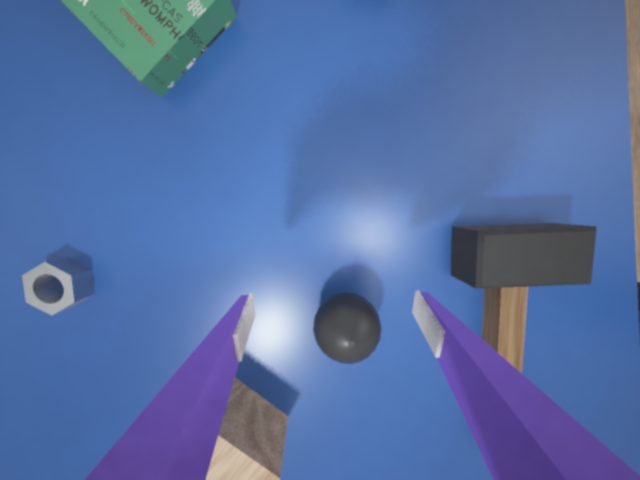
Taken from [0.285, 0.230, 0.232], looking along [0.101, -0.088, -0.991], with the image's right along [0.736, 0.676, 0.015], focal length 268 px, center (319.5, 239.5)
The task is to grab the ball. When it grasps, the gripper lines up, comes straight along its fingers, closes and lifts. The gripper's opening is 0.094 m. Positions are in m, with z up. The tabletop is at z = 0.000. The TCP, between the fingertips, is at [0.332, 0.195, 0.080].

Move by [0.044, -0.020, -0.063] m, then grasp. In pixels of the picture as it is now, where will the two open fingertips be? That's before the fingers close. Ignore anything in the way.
[295, 327] and [406, 325]

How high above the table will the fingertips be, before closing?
0.017 m

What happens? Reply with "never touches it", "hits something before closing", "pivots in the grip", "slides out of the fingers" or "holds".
holds

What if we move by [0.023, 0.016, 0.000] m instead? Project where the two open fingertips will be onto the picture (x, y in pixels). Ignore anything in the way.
[302, 310] and [460, 307]

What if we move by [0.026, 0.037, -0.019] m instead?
[328, 278] and [470, 276]

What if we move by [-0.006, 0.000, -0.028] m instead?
[256, 283] and [392, 281]

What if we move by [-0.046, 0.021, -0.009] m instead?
[222, 224] and [379, 222]

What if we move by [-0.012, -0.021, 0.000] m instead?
[215, 315] and [374, 312]

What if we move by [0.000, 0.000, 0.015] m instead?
[247, 315] and [423, 311]

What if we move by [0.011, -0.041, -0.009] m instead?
[228, 356] and [375, 353]
